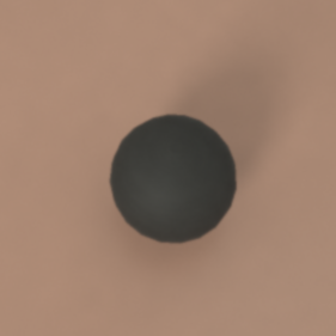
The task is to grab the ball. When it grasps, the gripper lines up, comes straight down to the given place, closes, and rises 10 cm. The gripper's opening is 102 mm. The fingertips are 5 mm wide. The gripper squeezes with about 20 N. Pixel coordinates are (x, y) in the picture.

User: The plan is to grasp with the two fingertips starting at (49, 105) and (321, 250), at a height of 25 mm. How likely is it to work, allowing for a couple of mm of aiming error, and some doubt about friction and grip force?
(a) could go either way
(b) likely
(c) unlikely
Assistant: b
